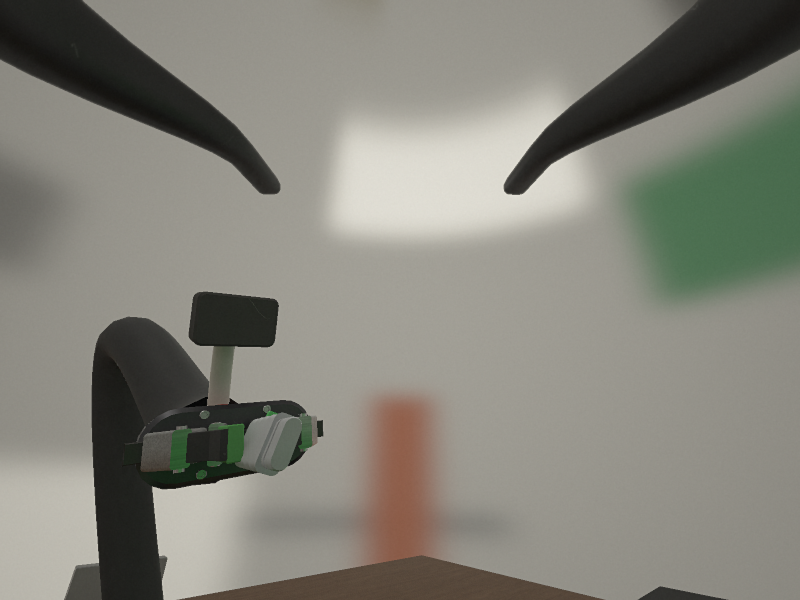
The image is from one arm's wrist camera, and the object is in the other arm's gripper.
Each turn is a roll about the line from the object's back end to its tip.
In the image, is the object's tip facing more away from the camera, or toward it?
toward

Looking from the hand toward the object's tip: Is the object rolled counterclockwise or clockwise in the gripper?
counterclockwise

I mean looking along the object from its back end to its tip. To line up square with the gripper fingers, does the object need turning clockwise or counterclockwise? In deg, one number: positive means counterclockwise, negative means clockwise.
-24.6

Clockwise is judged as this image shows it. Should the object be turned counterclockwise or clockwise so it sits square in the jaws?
counterclockwise
